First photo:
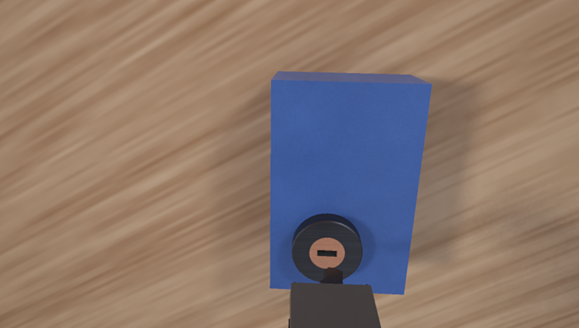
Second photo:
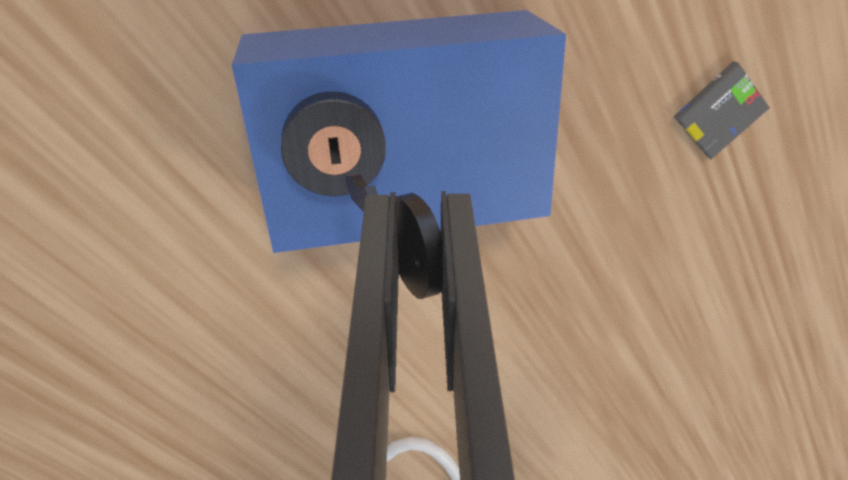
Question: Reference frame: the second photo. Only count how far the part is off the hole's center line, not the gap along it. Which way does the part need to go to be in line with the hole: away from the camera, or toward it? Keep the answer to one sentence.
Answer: It needs to go toward the camera.
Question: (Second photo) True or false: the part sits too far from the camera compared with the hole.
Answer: True
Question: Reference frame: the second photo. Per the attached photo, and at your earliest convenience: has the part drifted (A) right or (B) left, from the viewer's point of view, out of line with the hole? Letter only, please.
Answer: A
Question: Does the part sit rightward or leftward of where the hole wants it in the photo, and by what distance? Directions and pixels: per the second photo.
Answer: Rightward, 2.7 mm
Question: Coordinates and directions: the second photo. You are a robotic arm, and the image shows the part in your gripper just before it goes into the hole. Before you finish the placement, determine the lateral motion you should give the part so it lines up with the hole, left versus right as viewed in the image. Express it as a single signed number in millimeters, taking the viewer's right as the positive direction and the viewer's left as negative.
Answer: -2.7 mm
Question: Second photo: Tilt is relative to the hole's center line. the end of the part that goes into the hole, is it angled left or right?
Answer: left
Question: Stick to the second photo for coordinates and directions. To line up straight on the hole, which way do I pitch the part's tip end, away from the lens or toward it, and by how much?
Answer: Toward the lens, 4°
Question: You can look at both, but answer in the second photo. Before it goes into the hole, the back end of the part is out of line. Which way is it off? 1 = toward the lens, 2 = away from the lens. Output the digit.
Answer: 1
